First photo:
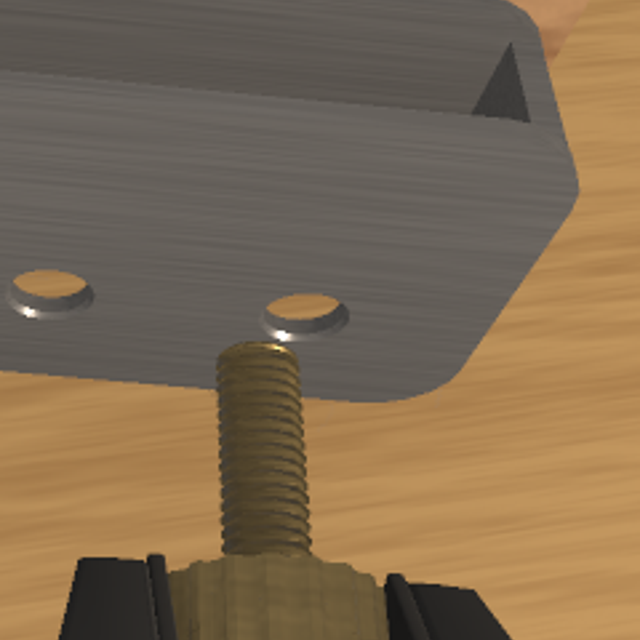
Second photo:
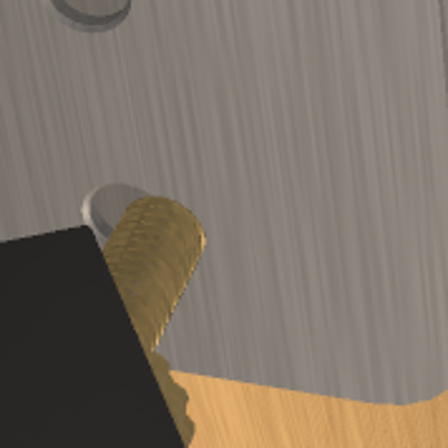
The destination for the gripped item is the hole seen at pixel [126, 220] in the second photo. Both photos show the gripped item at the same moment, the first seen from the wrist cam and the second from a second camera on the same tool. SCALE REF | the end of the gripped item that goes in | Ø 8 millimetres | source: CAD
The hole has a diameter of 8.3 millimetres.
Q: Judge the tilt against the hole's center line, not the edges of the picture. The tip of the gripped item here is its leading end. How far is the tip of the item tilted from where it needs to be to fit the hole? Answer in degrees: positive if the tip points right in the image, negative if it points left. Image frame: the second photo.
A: +2°
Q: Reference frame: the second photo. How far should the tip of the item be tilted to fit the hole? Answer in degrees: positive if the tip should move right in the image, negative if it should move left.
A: -2°
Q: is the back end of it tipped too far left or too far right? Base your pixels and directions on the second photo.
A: left
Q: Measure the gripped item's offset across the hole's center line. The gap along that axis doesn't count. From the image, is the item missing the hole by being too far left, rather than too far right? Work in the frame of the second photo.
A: No
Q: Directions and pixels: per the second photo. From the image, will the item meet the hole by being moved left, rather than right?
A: Yes
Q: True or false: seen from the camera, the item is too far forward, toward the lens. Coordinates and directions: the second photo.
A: True
